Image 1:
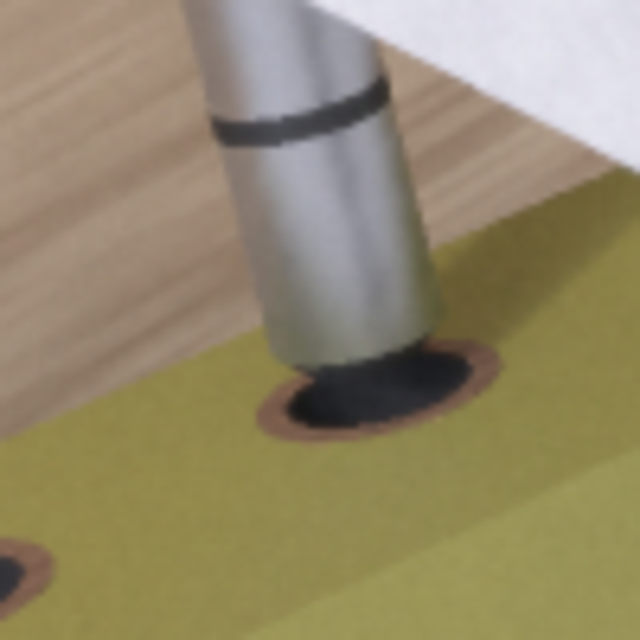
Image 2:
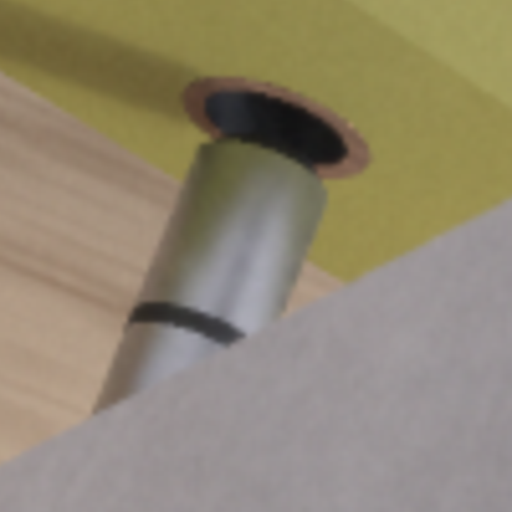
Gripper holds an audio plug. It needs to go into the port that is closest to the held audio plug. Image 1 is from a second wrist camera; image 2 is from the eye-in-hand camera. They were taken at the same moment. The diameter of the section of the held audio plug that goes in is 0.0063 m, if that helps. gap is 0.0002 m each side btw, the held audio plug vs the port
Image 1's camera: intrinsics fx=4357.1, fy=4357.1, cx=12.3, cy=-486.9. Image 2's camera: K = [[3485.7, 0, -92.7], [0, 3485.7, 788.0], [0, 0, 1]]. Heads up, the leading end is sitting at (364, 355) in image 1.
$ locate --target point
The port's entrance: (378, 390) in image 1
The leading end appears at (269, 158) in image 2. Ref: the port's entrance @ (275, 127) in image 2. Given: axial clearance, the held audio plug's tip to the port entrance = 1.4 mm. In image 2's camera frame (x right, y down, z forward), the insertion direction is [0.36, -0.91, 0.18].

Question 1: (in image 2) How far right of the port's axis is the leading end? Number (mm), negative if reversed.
0.2
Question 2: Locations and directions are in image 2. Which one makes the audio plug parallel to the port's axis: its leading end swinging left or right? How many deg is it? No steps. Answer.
0°
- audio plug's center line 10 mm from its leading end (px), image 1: (296, 88)
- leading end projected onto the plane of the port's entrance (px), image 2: (279, 130)
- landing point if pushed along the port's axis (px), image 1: (373, 392)
